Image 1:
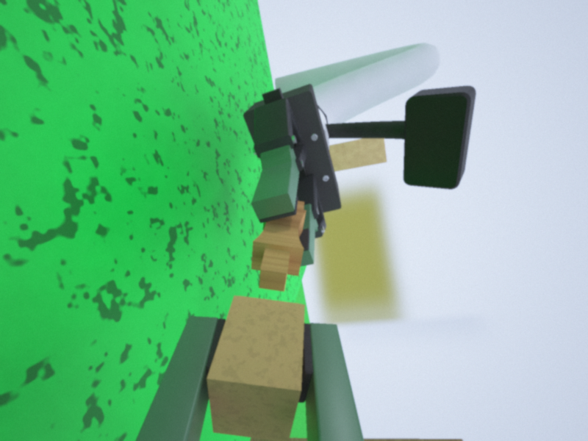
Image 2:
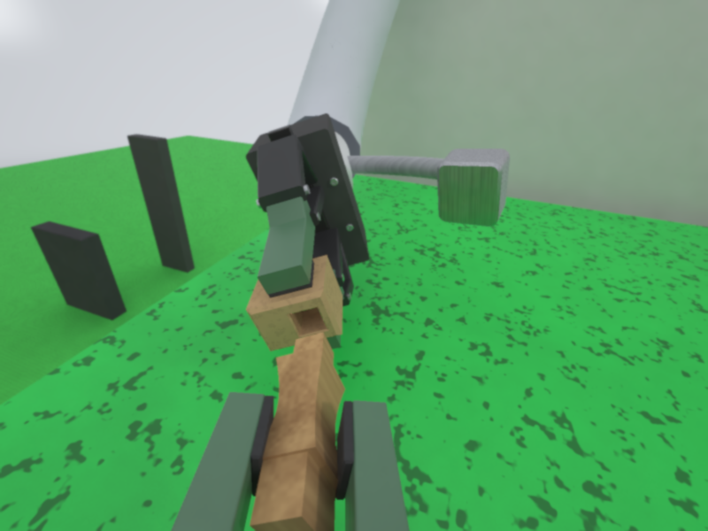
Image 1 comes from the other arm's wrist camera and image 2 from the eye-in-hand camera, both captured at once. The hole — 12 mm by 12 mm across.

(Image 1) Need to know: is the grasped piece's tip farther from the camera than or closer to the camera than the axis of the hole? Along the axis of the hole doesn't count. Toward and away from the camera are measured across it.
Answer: Closer

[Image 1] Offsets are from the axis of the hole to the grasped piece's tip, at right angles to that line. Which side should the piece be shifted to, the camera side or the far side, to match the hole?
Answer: The far side, 4 mm.

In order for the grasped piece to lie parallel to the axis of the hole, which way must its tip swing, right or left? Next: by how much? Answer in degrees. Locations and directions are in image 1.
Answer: 0 degrees

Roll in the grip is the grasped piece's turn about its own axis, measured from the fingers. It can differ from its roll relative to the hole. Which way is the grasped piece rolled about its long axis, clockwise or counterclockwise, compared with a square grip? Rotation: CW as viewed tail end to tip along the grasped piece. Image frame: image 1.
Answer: Counterclockwise

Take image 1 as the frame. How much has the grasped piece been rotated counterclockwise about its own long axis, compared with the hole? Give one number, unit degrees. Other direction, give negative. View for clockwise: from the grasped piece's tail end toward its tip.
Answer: +1
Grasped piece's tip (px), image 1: (272, 281)
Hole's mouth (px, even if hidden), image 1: (267, 316)
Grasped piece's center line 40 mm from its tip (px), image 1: (282, 226)
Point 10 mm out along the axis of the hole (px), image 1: (271, 295)
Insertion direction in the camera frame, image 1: [-0.07, 0.54, -0.84]
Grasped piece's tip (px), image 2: (315, 345)
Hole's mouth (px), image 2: (308, 322)
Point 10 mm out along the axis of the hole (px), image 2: (305, 340)
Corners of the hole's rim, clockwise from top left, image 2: (289, 315), (317, 308), (326, 329), (299, 336)
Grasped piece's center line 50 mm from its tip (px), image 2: (299, 494)
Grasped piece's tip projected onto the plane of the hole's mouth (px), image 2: (317, 320)
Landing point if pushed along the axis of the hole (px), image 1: (267, 308)
